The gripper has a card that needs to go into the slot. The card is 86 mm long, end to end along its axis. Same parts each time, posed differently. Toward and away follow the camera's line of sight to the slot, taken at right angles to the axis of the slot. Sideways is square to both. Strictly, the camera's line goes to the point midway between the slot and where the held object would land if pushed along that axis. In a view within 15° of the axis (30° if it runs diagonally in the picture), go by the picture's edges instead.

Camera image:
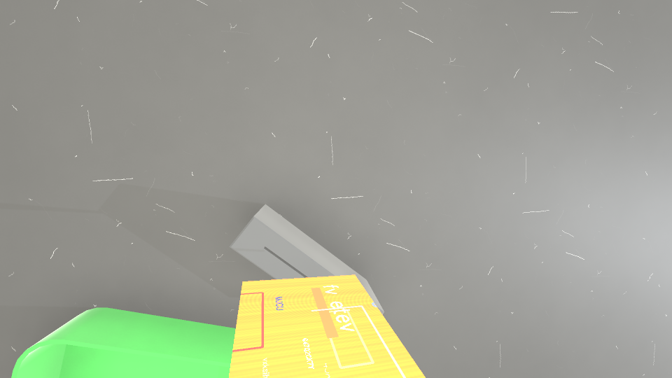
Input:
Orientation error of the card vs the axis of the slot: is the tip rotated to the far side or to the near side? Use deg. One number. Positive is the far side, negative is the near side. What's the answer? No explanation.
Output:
-5
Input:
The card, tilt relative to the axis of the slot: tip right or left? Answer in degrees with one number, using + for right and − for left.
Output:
-8
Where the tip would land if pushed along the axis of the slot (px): (302, 259)

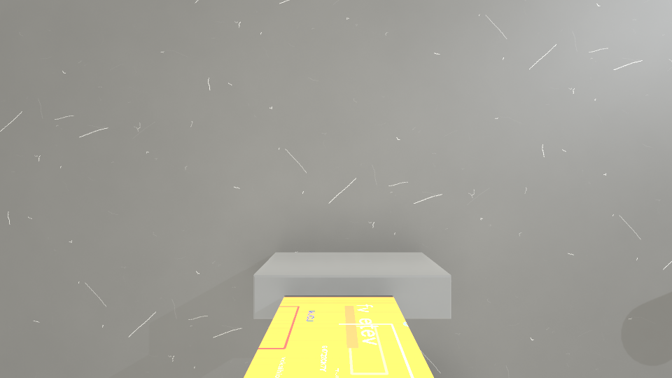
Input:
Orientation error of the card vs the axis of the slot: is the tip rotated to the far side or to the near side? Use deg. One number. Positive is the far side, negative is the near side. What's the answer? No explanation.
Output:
0
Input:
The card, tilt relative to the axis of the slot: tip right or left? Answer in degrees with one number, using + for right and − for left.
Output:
0
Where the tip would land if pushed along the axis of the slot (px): (338, 296)

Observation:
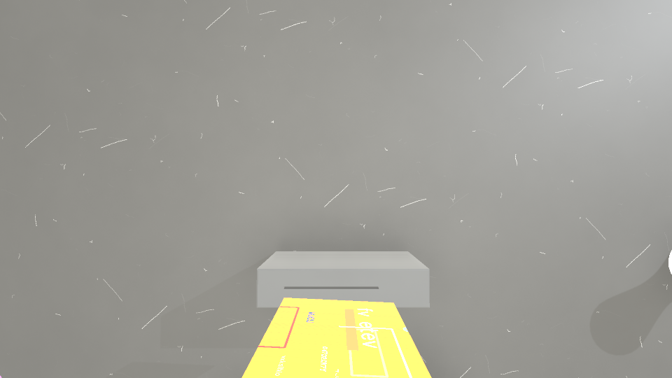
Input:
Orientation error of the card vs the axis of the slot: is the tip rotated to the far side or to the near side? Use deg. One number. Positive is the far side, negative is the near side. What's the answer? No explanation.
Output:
0
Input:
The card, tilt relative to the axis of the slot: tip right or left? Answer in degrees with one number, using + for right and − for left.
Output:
0
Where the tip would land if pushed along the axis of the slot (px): (338, 286)

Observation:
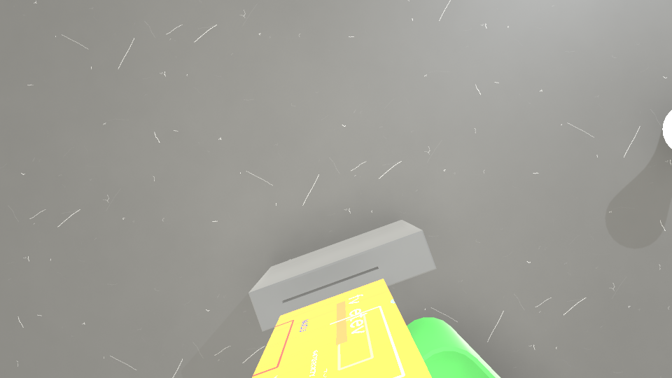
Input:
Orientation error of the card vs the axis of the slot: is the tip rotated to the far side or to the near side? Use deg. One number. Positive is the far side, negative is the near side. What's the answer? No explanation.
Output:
0
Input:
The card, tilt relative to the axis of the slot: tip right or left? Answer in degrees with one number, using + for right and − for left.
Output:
0
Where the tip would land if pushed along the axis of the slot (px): (332, 289)

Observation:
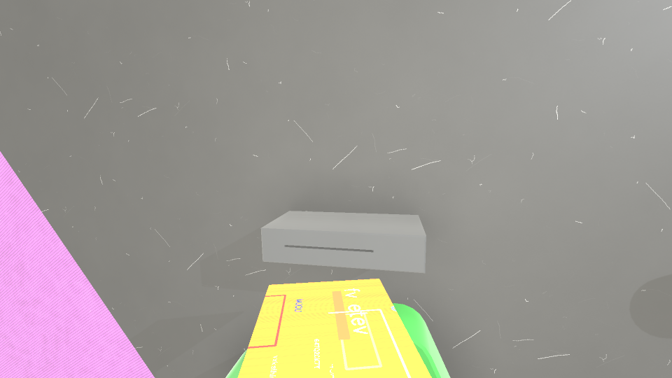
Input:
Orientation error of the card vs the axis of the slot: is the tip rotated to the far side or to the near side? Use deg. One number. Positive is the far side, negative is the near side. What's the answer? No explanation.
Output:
9
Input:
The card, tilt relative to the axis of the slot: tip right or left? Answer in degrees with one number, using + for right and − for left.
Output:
-14
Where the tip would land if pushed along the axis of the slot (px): (337, 258)

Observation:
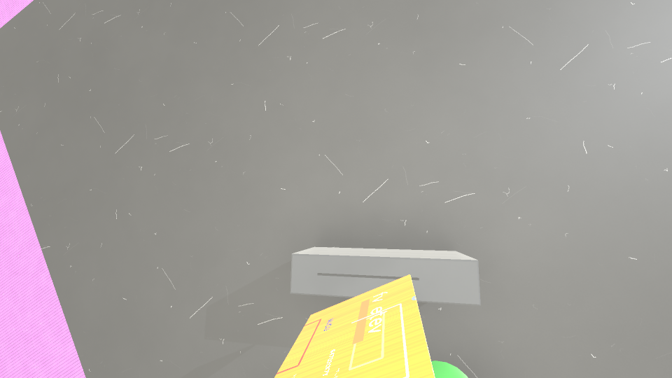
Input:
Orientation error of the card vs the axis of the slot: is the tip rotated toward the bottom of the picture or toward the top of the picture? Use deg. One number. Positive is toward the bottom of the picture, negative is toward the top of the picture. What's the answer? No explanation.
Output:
-9
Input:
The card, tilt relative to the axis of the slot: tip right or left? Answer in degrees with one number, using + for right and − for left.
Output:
0
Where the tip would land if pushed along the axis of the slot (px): (361, 290)

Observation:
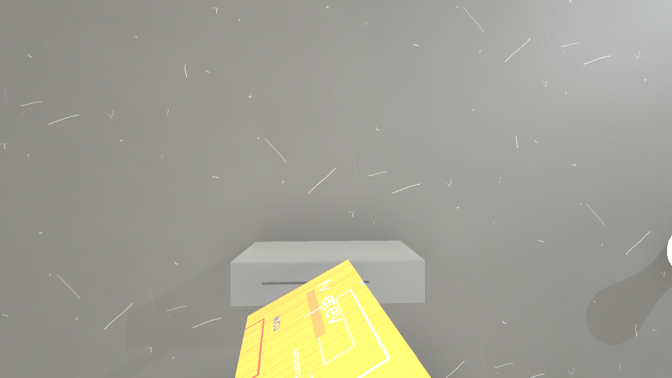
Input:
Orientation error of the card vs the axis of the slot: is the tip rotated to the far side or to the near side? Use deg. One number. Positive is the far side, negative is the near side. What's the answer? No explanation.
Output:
-2
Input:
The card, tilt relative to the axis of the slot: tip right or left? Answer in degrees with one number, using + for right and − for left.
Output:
-11
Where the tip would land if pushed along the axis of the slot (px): (300, 283)
